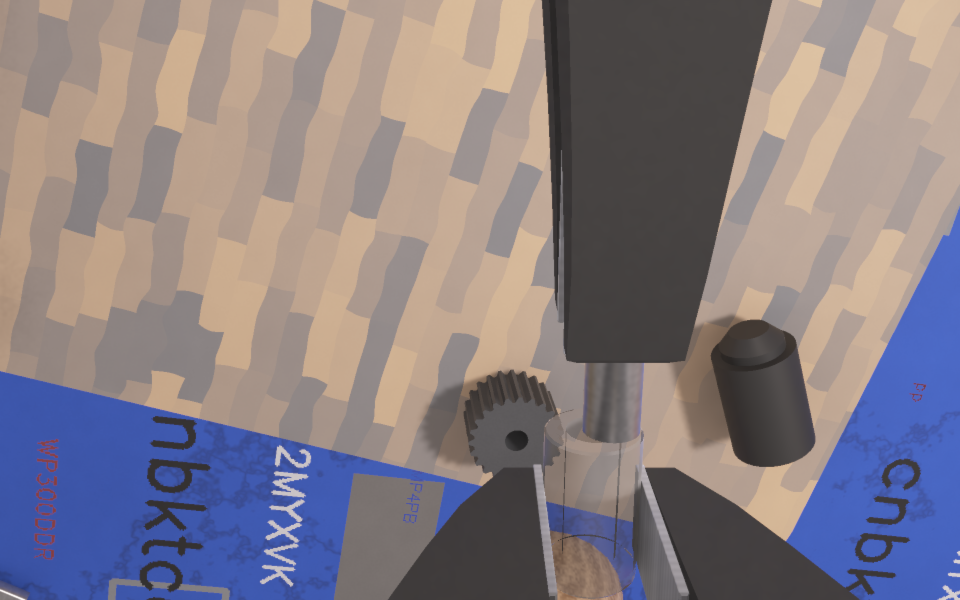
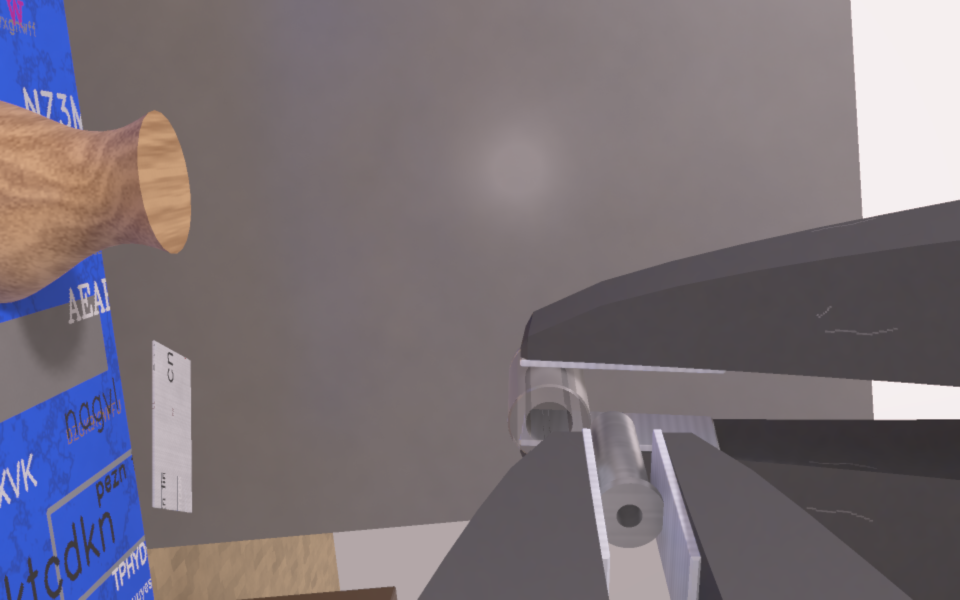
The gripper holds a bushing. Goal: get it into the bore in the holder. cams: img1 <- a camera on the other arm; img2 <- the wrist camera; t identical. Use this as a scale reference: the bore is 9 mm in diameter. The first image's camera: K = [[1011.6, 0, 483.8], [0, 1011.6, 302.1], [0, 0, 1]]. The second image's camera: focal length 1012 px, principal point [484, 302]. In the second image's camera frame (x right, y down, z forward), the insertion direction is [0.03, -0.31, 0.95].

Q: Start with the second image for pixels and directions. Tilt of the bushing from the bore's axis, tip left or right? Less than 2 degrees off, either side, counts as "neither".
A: neither
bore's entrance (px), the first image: [593, 429]
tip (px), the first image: [611, 429]
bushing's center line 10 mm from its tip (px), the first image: [614, 367]
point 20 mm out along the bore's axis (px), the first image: [598, 312]
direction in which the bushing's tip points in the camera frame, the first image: [0.00, 0.94, 0.35]
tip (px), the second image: [612, 432]
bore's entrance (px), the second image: [549, 423]
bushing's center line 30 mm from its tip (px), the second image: [629, 514]
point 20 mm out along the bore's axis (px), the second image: [552, 472]
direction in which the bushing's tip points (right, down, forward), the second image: [0.03, -0.31, 0.95]
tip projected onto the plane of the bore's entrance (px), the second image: [609, 418]
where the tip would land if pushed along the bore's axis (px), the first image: [609, 465]
